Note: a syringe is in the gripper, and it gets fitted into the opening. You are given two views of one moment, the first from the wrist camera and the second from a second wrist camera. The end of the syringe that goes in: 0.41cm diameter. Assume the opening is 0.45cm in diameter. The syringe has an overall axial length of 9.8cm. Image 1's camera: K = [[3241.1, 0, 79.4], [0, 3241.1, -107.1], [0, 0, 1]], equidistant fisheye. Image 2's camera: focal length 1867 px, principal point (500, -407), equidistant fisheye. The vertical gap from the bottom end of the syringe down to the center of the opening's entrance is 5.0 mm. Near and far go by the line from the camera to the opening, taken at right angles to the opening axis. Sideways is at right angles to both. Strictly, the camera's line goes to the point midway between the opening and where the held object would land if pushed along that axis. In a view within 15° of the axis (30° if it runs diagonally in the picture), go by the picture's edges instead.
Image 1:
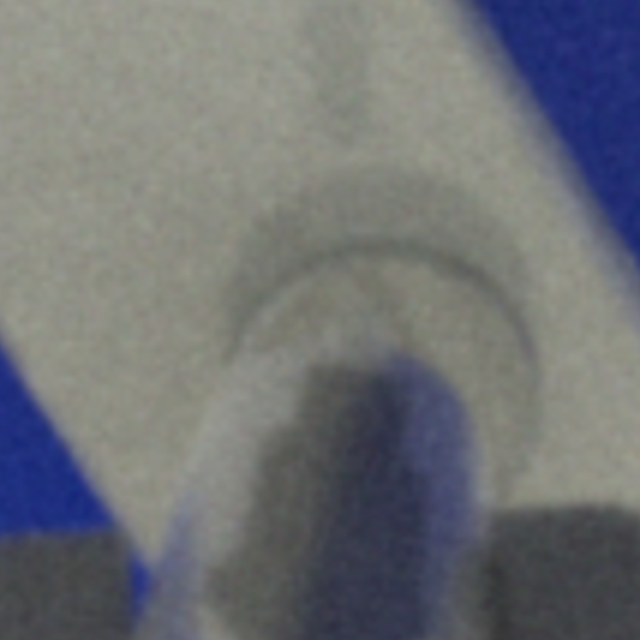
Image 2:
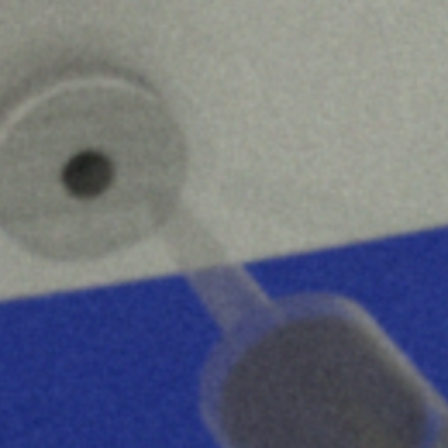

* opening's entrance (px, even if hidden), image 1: (386, 408)
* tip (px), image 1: (360, 340)
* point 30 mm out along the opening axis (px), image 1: (403, 597)
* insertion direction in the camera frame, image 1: [0.07, -0.12, 0.99]
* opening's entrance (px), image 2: (88, 174)
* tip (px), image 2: (168, 211)
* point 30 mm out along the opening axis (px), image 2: (210, 392)
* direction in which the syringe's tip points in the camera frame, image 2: [-0.47, -0.16, 0.87]
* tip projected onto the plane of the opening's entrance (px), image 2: (150, 181)
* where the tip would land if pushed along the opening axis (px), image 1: (358, 316)
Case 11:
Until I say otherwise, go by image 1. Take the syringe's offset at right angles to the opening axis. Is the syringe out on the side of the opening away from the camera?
No
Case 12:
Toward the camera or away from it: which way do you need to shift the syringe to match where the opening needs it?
Away
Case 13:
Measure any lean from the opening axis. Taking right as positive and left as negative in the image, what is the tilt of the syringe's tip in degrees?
3°
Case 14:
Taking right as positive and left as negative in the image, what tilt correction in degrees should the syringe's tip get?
-3°
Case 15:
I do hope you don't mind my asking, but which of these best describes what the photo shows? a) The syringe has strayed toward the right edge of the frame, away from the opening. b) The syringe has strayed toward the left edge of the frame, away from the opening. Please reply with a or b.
b
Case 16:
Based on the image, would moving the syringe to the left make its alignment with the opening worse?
Yes
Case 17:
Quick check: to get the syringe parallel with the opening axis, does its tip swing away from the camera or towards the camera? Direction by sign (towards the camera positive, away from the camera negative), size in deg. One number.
0
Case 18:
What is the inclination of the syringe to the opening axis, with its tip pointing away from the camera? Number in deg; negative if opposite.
0
